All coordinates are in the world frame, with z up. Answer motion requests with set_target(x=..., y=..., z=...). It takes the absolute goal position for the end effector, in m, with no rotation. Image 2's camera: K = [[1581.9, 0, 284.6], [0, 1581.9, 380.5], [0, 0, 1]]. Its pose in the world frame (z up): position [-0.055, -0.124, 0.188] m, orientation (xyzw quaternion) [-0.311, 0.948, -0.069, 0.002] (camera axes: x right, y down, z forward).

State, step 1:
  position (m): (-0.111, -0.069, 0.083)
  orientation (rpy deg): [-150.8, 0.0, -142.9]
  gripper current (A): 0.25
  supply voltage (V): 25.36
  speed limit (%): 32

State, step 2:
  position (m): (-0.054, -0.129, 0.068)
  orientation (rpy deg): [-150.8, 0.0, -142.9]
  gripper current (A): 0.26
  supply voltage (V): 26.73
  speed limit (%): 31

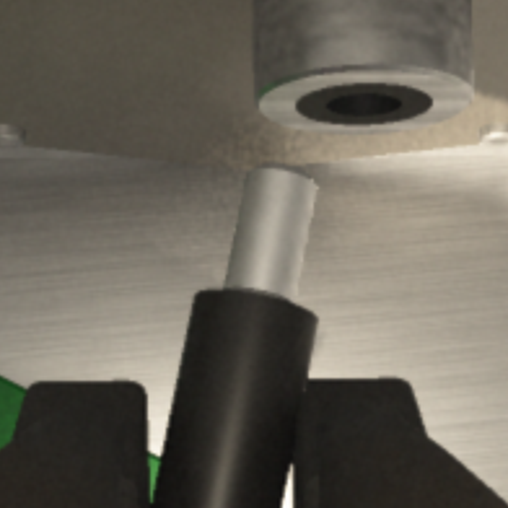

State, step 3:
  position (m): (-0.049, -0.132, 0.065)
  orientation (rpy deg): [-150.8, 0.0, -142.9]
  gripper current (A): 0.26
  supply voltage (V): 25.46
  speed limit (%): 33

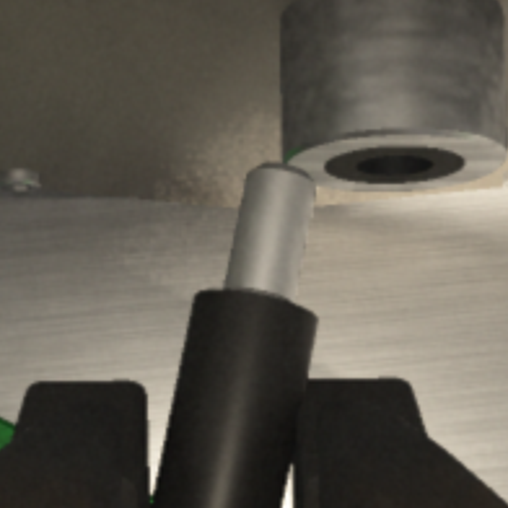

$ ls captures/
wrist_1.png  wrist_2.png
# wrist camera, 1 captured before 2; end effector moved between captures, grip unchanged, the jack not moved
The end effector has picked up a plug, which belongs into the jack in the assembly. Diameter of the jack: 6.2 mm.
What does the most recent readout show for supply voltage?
25.46 V
